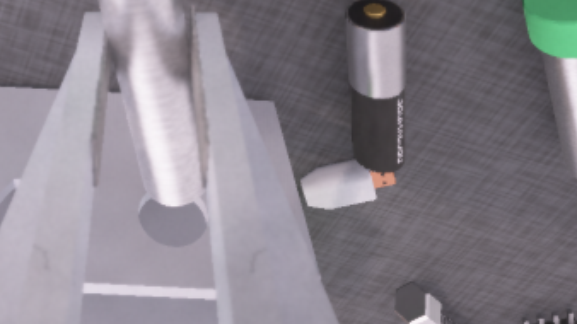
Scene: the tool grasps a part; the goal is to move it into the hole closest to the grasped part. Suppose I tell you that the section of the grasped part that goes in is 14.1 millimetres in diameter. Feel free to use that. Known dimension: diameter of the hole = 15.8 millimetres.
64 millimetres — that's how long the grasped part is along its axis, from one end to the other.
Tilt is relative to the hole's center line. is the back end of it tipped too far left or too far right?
left

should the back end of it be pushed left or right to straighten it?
right

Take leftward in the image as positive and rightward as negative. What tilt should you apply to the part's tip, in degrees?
13°

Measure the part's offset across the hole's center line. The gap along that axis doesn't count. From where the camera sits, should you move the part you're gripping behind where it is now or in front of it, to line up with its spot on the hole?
Behind

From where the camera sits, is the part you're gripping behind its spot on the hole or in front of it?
In front

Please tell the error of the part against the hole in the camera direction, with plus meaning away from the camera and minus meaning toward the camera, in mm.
-5.1 mm
